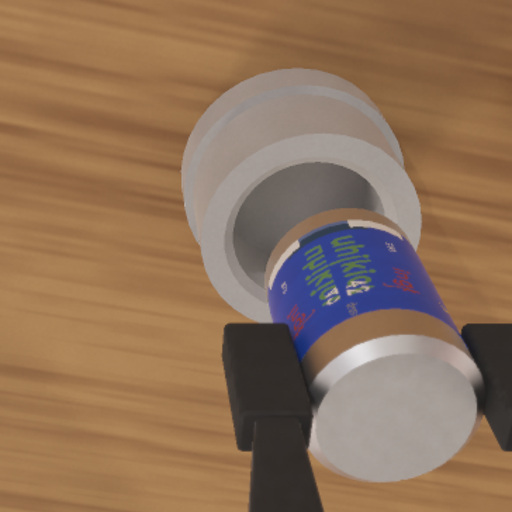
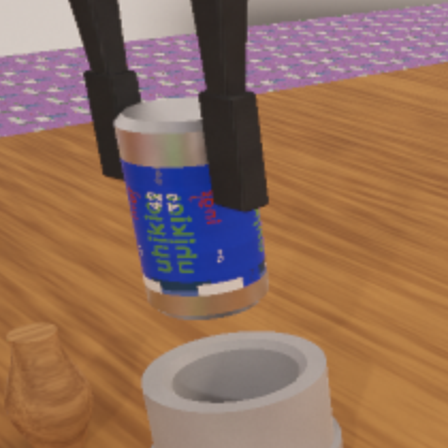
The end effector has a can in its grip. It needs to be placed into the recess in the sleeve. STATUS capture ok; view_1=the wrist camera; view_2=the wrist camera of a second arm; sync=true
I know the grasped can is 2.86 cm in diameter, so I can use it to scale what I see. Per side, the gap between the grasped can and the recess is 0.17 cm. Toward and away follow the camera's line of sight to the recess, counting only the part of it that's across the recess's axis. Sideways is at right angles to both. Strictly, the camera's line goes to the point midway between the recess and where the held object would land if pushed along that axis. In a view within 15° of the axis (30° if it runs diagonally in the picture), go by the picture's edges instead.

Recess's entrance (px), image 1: [310, 237]
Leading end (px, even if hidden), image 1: [337, 271]
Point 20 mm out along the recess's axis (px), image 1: [328, 285]
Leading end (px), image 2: [210, 299]
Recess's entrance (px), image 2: [235, 368]
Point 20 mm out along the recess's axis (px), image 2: [224, 297]
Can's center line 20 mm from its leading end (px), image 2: [198, 222]
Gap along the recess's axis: 20.2 mm
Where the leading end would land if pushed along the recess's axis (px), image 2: [222, 372]
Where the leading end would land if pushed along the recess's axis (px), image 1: [319, 223]
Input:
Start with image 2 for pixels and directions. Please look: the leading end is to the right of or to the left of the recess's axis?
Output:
Left
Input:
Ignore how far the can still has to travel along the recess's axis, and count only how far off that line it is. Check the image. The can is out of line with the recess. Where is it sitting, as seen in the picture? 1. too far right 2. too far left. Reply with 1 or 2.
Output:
2
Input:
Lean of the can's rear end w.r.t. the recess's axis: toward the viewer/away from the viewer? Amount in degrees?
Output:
0.0°
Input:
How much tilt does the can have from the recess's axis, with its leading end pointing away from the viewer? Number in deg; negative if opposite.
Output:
0.0
